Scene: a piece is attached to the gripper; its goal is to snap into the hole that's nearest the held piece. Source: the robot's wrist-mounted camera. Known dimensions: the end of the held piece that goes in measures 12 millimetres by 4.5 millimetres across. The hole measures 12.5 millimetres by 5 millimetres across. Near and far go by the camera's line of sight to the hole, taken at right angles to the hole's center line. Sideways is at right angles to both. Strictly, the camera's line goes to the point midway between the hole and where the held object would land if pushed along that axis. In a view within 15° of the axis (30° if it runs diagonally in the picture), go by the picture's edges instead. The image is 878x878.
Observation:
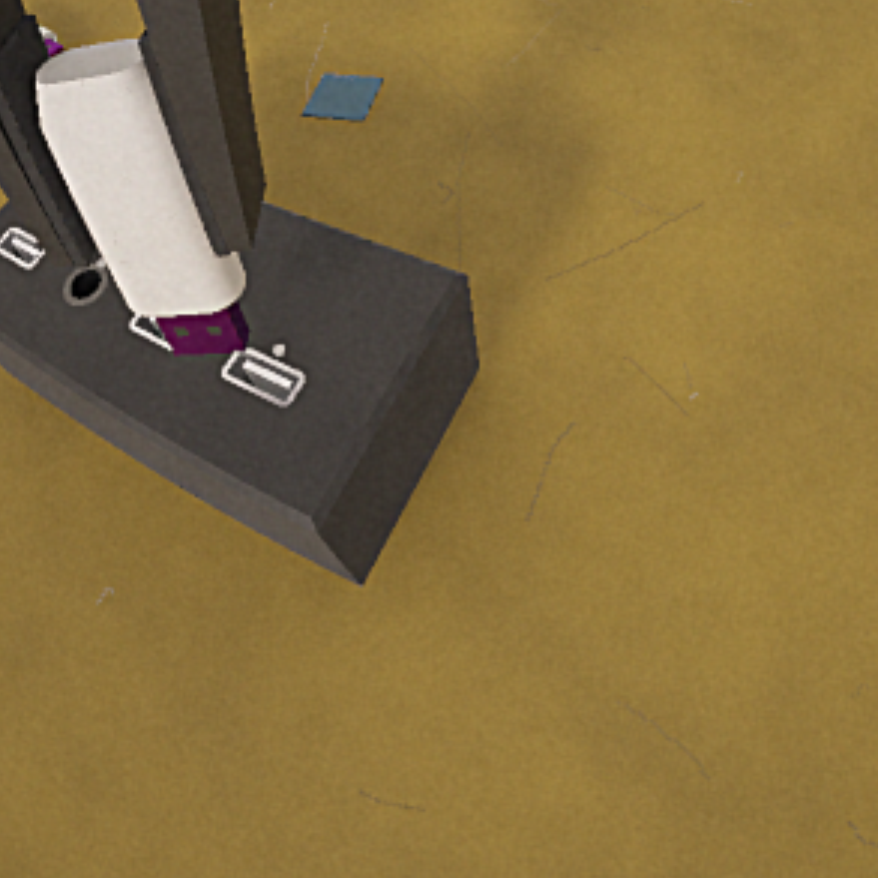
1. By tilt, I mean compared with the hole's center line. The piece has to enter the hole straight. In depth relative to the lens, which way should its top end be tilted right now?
Toward the lens

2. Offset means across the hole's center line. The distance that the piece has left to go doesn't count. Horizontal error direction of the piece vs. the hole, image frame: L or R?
L

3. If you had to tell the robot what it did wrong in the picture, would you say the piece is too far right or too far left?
I'd say it's too far left.

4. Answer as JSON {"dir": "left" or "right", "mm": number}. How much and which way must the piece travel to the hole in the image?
{"dir": "right", "mm": 4.3}

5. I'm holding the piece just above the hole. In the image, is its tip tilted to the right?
No

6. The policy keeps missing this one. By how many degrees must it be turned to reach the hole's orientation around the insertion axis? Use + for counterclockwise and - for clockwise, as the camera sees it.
-29°

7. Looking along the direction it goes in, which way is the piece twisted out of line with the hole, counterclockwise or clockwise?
It's twisted 29° counterclockwise out of line.

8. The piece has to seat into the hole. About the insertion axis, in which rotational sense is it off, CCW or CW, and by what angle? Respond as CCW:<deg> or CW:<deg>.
CCW:29
